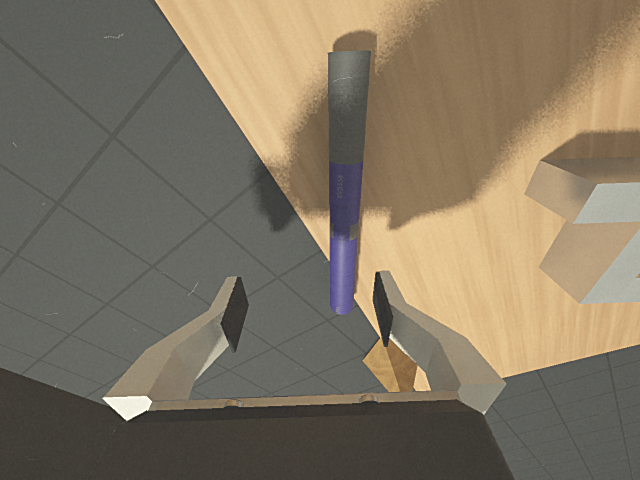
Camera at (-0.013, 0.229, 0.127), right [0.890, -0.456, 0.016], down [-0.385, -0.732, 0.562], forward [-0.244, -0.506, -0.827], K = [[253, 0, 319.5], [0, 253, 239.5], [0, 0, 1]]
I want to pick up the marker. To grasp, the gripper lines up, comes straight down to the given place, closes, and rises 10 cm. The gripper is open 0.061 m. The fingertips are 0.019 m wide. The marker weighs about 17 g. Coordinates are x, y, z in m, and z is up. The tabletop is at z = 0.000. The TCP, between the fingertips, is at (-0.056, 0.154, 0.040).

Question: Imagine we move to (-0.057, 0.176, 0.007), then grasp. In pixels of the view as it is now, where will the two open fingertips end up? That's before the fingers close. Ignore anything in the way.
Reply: (232, 221) and (345, 216)

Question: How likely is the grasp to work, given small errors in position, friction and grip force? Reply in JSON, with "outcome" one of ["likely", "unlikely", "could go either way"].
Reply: {"outcome": "unlikely"}
